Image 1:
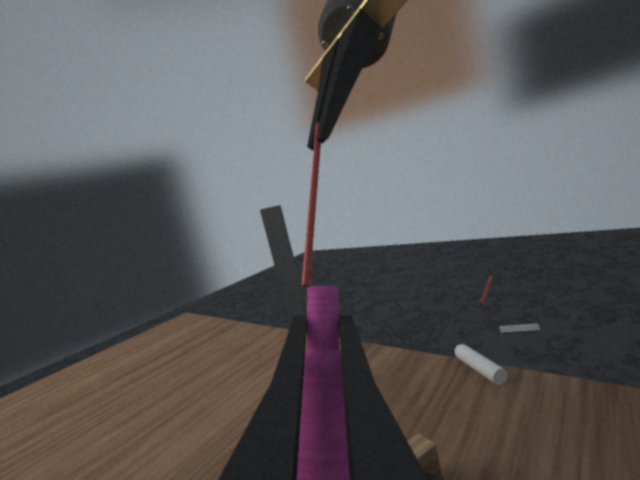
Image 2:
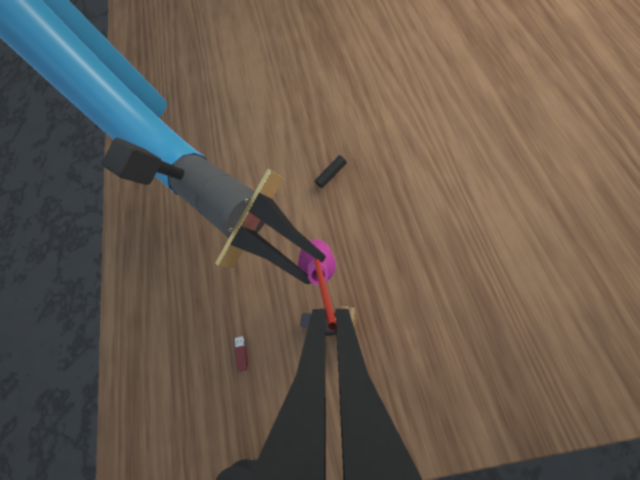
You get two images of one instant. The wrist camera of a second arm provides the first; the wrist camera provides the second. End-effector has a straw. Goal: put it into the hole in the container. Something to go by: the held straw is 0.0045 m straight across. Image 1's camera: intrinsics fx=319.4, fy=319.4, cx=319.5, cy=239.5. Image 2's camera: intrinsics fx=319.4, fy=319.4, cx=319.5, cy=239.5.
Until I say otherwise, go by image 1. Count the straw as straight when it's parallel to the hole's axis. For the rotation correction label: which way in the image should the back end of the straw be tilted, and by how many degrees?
Left, 4°

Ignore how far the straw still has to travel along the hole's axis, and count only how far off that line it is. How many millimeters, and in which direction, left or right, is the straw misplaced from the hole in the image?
9 mm, left

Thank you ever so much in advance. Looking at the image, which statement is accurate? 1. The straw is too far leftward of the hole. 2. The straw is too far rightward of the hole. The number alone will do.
1

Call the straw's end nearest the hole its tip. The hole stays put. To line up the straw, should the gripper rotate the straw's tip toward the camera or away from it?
Rotate the tip 5° away from the camera.

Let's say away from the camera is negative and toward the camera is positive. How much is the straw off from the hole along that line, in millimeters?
+6 mm
